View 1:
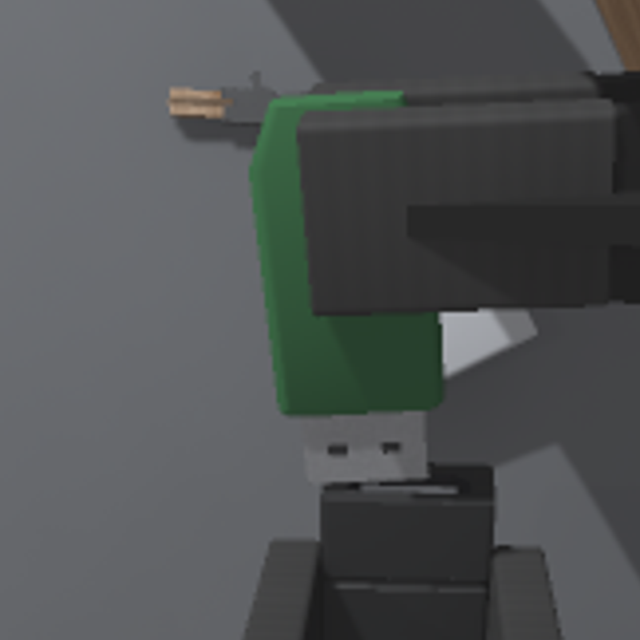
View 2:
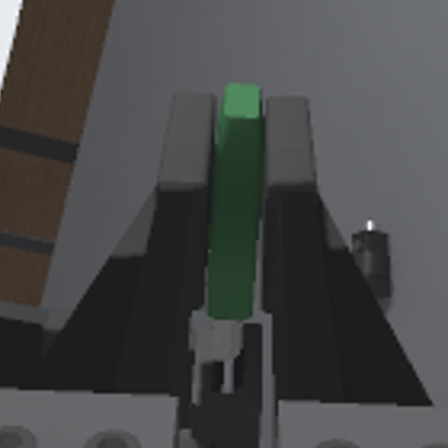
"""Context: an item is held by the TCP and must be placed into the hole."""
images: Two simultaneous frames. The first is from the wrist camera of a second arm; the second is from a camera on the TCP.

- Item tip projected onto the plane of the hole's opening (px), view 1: (368, 482)
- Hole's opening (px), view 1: (408, 482)
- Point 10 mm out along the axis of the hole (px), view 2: (230, 311)
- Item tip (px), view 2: (227, 337)
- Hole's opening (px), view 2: (228, 361)
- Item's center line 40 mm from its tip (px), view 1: (337, 113)
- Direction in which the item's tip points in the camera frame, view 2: [-0.06, 0.90, 0.44]
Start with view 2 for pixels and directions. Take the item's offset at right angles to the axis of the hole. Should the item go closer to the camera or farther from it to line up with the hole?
Closer
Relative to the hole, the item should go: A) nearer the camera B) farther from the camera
A
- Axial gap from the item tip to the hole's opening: 1 mm
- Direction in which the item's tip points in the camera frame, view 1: [0.07, 0.84, 0.55]
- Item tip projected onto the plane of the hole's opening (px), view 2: (226, 342)
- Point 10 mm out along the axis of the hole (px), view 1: (411, 403)
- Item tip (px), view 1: (368, 474)
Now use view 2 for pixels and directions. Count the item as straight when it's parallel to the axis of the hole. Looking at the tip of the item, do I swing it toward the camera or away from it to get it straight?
Away
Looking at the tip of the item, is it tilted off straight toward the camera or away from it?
Toward
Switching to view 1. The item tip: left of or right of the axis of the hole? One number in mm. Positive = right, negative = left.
-5
